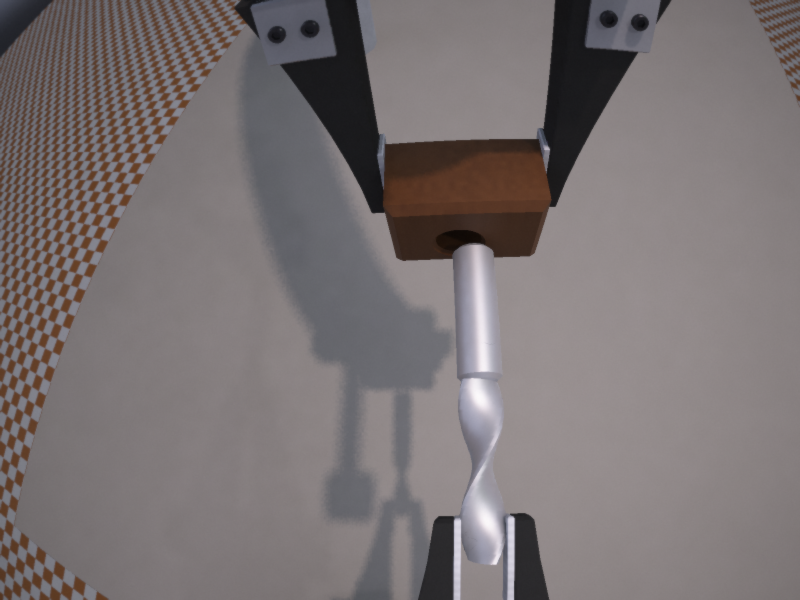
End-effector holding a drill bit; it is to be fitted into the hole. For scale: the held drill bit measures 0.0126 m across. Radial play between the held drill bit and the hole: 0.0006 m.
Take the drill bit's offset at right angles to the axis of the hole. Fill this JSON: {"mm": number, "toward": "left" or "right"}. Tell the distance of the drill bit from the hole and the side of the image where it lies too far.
{"mm": 4.1, "toward": "right"}

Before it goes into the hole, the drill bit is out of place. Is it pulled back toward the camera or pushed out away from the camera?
Pushed out
